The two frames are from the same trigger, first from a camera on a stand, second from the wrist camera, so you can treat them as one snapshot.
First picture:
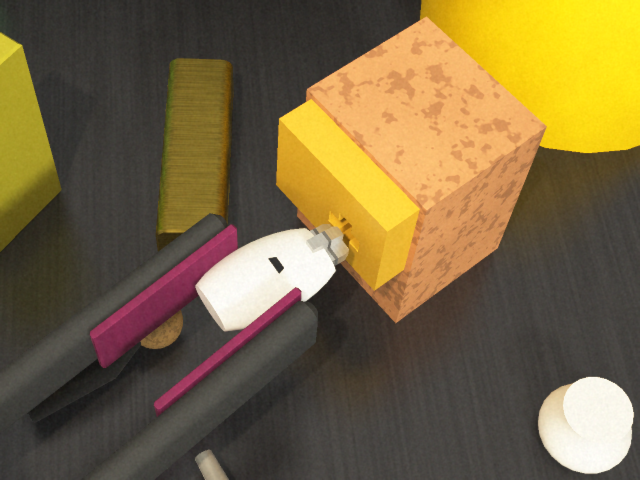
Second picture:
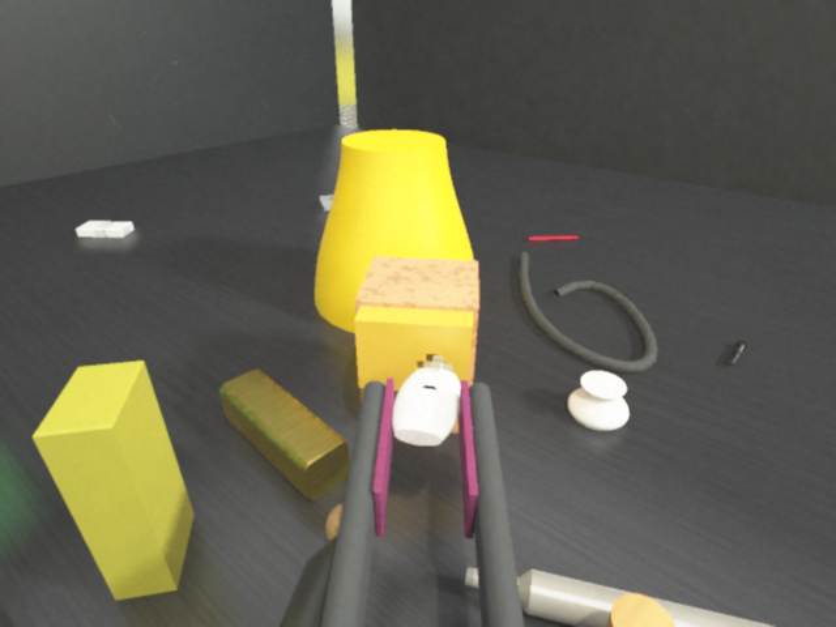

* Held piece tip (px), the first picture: (338, 239)
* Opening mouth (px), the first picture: (343, 231)
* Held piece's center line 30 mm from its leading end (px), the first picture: (226, 299)
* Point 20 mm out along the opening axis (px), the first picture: (276, 277)
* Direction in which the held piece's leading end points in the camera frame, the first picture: [0.83, -0.44, 0.35]
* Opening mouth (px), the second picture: (431, 367)
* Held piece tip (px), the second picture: (438, 365)
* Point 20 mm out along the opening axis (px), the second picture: (426, 406)
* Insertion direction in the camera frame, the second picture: [0.10, -0.50, 0.86]
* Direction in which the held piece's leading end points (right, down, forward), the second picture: [0.20, -0.47, 0.86]
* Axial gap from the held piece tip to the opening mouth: 4.0 mm
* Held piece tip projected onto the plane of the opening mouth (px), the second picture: (439, 358)
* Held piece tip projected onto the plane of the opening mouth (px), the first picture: (352, 230)
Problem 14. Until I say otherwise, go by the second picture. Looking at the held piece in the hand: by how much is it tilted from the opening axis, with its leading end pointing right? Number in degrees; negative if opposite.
6
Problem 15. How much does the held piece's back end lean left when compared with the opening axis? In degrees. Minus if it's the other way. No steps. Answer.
6
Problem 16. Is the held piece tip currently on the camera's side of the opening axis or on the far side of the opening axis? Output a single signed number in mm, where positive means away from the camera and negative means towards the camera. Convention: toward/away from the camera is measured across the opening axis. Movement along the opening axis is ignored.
-4.0
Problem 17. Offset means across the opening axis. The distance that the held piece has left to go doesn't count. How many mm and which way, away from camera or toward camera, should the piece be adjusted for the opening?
4.0 mm away from the camera.
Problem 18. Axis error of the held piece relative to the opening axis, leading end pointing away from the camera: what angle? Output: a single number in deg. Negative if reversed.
1
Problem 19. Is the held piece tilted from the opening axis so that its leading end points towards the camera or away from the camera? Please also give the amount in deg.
Away, 1 degree
